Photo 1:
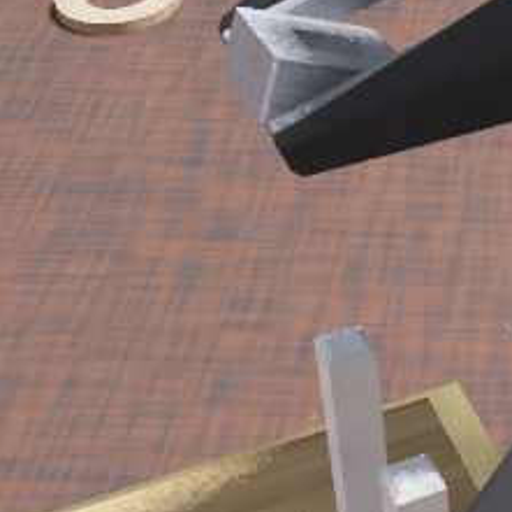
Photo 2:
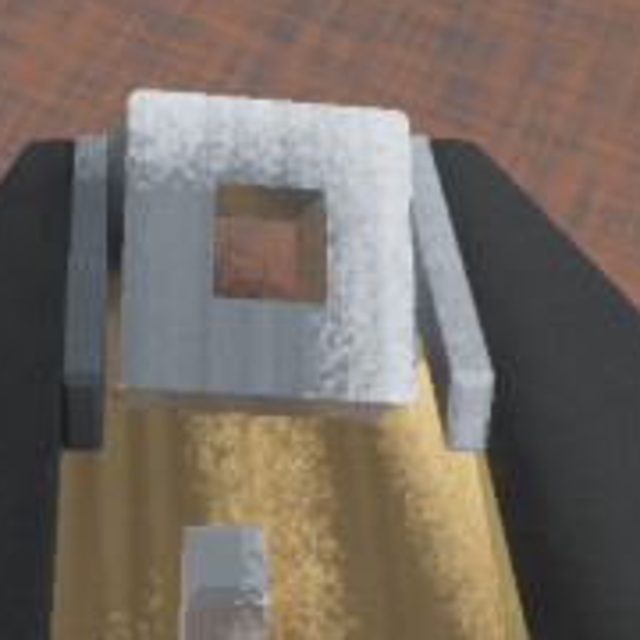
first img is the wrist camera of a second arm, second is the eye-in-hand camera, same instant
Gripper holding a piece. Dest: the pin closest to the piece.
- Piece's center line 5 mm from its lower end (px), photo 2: [257, 255]
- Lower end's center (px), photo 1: [311, 106]
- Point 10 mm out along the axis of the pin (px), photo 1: [337, 288]

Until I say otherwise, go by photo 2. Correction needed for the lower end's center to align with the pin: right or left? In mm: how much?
0 mm

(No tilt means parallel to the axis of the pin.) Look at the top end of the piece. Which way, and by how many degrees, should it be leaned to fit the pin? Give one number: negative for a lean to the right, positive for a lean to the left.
+11.2°
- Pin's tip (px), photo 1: [344, 341]

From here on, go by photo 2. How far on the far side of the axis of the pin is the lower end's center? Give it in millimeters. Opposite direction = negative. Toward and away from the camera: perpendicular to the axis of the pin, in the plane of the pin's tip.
1
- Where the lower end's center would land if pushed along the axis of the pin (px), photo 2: [224, 552]
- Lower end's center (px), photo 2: [242, 271]

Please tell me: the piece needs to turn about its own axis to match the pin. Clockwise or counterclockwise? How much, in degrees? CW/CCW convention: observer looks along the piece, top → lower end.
1.1° counterclockwise
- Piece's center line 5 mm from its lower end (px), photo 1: [320, 70]

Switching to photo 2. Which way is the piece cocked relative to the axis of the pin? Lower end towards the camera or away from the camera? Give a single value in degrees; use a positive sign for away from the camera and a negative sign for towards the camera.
21.8

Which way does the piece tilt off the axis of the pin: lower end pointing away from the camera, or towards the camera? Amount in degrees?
21.8° away
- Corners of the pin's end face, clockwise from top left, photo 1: [322, 335], [354, 325], [365, 346], [333, 356]
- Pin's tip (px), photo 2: [225, 558]
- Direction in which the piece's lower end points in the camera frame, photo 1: [-0.30, 0.91, 0.31]
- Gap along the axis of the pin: 41 mm
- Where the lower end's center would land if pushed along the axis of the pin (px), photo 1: [340, 342]
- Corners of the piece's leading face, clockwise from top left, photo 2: [110, 127], [372, 147], [380, 423], [99, 407]

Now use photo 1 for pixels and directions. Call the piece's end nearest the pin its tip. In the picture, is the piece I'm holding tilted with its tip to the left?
Yes

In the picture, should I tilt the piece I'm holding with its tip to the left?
No
